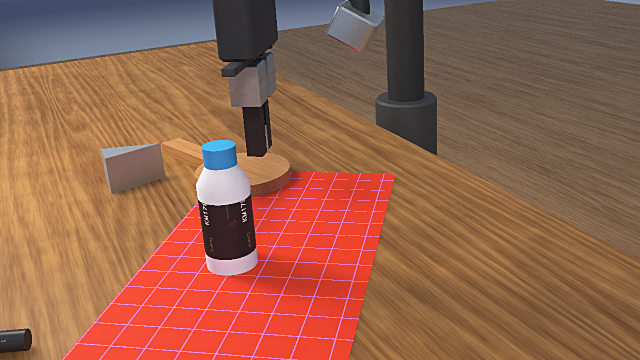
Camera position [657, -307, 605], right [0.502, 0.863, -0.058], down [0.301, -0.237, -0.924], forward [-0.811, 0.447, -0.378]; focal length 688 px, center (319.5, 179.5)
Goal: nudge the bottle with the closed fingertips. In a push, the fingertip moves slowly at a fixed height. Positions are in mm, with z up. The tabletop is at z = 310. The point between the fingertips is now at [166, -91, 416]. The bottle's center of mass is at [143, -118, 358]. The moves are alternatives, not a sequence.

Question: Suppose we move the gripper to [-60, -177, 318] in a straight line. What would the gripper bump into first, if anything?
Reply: The bottle

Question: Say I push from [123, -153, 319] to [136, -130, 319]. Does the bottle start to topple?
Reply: No.
